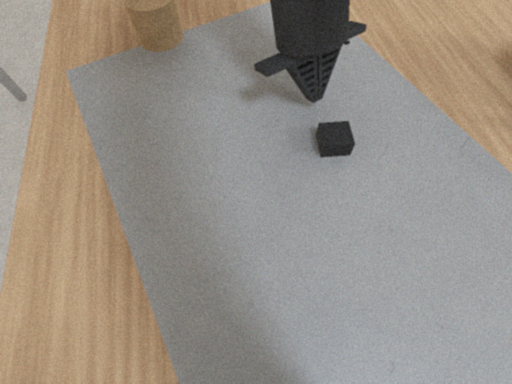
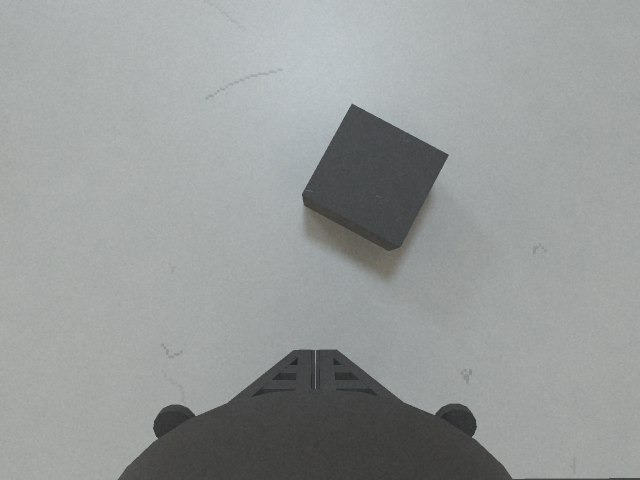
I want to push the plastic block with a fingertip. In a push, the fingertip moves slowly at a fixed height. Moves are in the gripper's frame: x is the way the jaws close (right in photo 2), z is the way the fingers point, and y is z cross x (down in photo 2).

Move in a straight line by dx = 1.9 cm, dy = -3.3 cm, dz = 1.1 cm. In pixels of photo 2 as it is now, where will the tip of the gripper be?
[389, 228]

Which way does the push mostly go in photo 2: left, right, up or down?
up

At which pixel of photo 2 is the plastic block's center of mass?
[371, 181]

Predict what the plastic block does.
It slides, and turns counterclockwise by about 25° (seen from above).

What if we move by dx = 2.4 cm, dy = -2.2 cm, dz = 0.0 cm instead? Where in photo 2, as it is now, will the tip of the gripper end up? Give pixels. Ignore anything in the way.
[418, 283]
